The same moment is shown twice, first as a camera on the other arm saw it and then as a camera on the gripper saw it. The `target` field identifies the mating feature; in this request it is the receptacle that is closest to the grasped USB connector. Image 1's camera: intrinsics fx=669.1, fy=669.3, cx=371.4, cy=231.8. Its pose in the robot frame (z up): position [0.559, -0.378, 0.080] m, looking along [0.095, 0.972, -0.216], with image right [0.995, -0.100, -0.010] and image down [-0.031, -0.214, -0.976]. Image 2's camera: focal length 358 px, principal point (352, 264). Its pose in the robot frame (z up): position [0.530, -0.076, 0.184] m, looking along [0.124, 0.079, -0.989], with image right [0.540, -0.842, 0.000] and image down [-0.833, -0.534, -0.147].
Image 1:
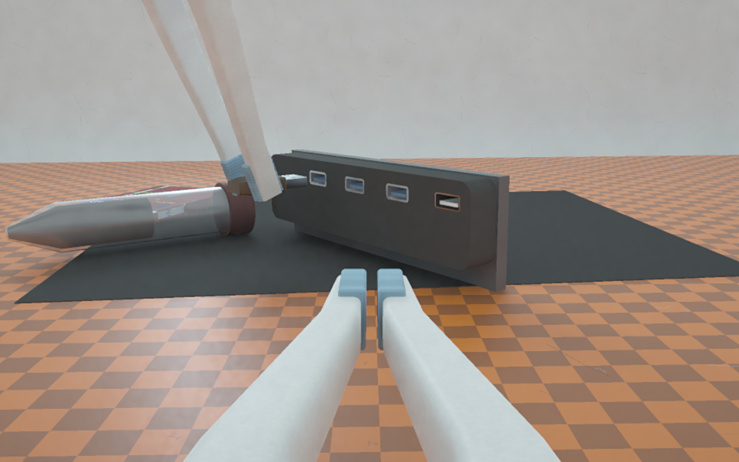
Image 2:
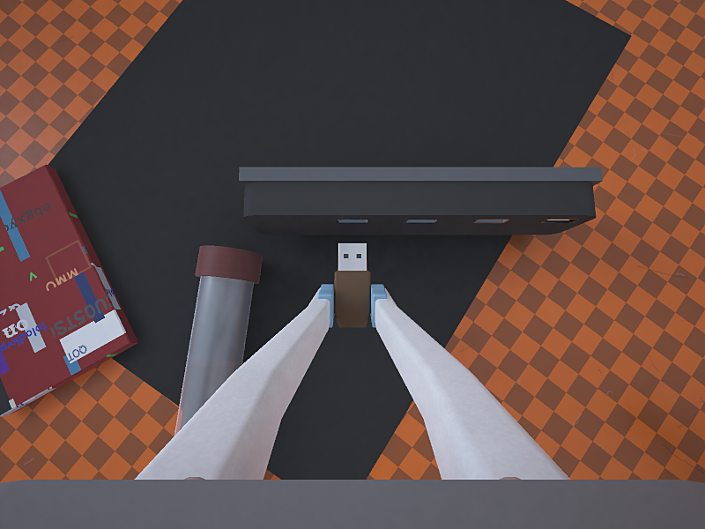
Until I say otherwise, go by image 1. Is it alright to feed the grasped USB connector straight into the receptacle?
Yes. It's lined up and straight, so slide it straight in.
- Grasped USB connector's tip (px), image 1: (300, 180)
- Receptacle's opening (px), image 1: (317, 178)
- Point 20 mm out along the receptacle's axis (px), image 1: (282, 182)
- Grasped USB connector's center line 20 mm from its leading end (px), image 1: (263, 184)
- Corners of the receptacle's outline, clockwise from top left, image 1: (310, 172), (325, 174), (325, 184), (310, 182)
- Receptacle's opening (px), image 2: (352, 221)
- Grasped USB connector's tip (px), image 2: (352, 243)
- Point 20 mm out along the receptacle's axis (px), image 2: (352, 267)
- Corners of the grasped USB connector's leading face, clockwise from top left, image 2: (338, 242), (366, 242), (366, 244), (338, 244)
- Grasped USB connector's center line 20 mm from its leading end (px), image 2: (352, 290)
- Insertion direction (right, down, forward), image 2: [0.00, -0.99, 0.15]
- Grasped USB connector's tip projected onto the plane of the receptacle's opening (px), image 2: (352, 221)
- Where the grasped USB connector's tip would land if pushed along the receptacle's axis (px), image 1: (317, 178)
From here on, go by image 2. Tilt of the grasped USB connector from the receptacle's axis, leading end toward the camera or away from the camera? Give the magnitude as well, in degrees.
0 degrees
